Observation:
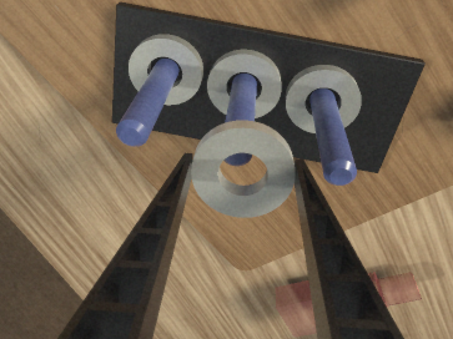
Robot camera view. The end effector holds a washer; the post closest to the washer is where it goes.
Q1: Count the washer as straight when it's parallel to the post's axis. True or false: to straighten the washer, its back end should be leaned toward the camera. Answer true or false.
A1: false
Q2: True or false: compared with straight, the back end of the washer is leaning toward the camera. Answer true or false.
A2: true
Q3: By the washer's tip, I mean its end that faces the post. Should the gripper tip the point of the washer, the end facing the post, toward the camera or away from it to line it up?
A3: Toward the camera
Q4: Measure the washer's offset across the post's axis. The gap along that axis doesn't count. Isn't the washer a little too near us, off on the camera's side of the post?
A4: No
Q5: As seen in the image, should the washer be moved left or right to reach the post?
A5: Left
